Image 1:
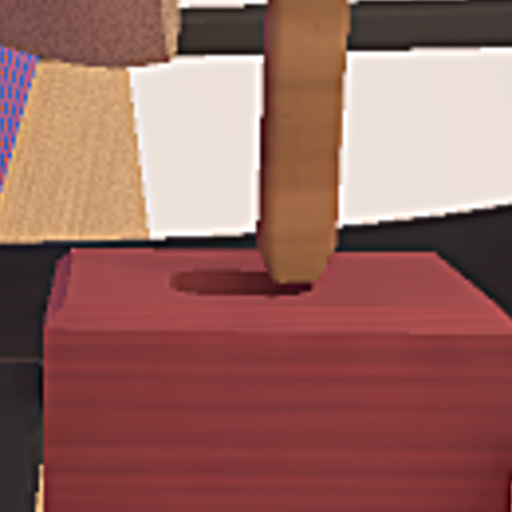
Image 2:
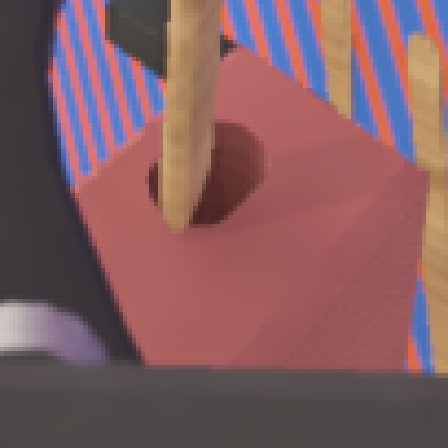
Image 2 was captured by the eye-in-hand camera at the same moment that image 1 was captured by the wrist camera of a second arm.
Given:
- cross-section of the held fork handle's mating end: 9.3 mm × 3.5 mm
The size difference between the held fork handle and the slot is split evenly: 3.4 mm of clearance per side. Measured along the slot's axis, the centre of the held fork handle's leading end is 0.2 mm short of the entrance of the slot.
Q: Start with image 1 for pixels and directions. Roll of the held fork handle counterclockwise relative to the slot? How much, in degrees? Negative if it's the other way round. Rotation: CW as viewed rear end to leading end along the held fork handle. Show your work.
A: Across its leading end, its midline runs from (272, 280) to (317, 277)
Matched to the slot, that would run from (269, 278) to (320, 279)
So it's rolled about 17° counterclockwise
Final answer: 17

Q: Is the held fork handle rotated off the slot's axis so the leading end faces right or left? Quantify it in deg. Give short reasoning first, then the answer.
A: Leading end at (294, 279)
20 mm back along its center line: (303, 96)
If it were straight, that would be at (303, 96)
The difference has a component of 0.0 px left
At about 9.55 px/mm, that's 0.0 / 9.55 = 0.0 mm
Its rear end leans asin(0.0 / 20) = 0° that way
Final answer: 0 degrees

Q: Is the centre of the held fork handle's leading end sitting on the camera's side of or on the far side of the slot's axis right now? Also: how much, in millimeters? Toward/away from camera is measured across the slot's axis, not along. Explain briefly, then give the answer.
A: Image 1: leading end at (294, 279), slot at (238, 282)
Image 2: leading end at (183, 210), slot at (209, 170)
Let g be the gap along the axis, d the offset away from image 1's camera, and s the offset to the right in image 1
s ≈ 6.0 mm
In image 1 it looks 0.7 mm out along the axis: 0.96 g + 0.26 d - 0.01 s = 0.7
In image 2 it looks -2.5 mm across the axis (right is positive): 0.73 d - 0.68 s = -2.5
Solving: g = 0.2 mm, d = 2.2 mm
Final answer: Far side, 2.2 mm

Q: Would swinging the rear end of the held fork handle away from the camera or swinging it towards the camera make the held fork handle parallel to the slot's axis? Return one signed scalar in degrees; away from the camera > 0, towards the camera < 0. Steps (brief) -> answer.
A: If it were straight, the held fork handle would be seen about 75° from end-on
It's seen about 75° from end-on
Its rear end leans 75 - 75 = 0°
Final answer: 0
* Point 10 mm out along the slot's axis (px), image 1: (241, 192)
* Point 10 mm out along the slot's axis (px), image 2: (214, 99)
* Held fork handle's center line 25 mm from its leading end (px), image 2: (196, 20)
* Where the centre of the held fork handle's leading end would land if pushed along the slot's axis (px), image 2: (183, 211)
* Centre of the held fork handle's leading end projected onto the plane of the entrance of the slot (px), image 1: (294, 280)
